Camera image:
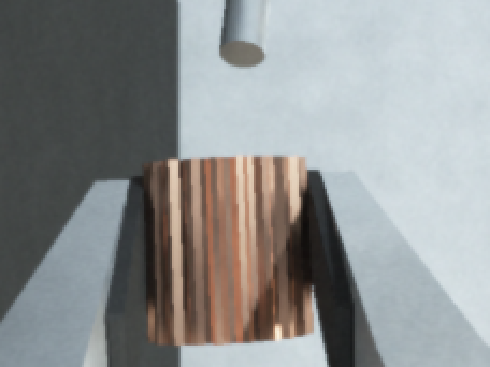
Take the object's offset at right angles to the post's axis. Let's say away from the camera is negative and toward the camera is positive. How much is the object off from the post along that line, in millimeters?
-1.7 mm
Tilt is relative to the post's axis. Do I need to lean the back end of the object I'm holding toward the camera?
Yes.
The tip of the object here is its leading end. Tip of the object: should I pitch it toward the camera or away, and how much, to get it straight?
Away, 25.9°
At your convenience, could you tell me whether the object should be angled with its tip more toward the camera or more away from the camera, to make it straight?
Away
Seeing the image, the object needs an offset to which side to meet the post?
The right
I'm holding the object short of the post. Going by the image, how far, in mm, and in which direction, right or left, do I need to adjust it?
0.8 mm, right
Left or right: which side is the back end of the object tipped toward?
Right
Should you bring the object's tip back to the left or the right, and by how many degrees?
The right, 8.1°
